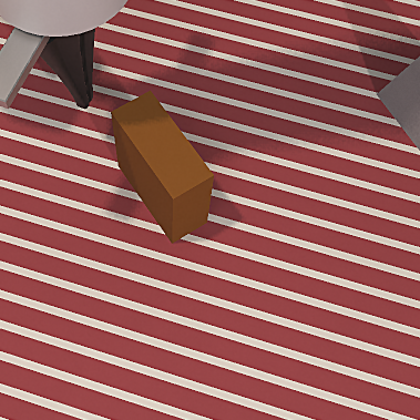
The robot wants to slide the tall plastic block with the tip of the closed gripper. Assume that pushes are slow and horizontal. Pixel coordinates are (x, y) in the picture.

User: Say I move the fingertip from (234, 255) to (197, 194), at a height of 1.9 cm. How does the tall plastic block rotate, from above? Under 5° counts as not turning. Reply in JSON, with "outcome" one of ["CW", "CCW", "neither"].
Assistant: {"outcome": "CCW"}
